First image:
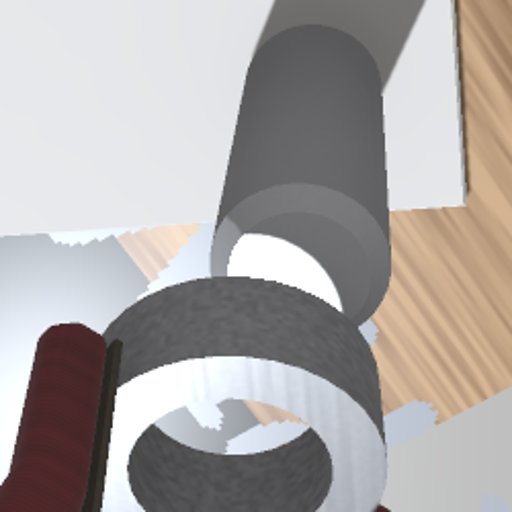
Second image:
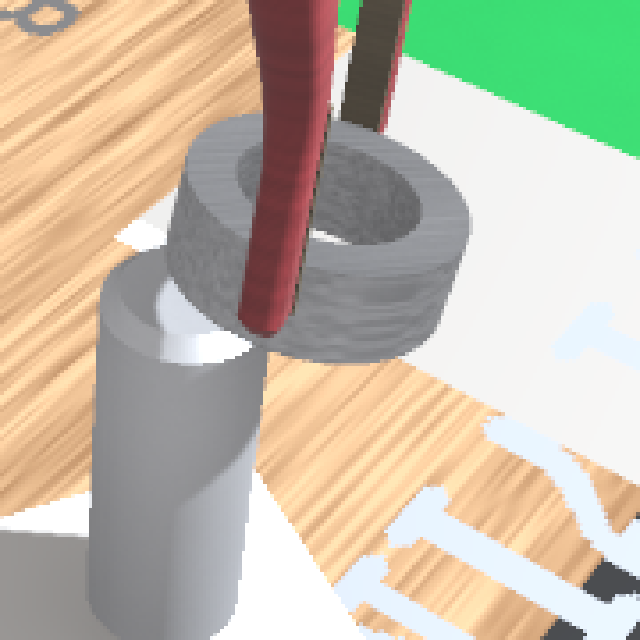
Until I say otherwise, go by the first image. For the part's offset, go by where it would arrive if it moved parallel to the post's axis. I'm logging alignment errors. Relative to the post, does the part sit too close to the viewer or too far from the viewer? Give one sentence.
It sits too far from the viewer.
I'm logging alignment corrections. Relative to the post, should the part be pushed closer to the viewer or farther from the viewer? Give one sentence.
It should be pushed closer to the viewer.
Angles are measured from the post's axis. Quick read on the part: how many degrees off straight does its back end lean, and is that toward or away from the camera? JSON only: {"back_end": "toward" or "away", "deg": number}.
{"back_end": "away", "deg": 10}
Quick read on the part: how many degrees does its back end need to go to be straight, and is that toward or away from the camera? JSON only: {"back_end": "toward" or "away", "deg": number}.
{"back_end": "toward", "deg": 10}
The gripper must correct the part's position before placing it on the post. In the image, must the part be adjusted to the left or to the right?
To the right
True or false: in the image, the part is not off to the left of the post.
False
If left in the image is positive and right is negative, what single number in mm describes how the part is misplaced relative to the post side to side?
+5 mm
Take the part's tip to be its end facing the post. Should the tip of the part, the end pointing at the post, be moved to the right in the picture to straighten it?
Yes
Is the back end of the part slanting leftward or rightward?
It slants rightward.
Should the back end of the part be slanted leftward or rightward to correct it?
It should be slanted leftward.
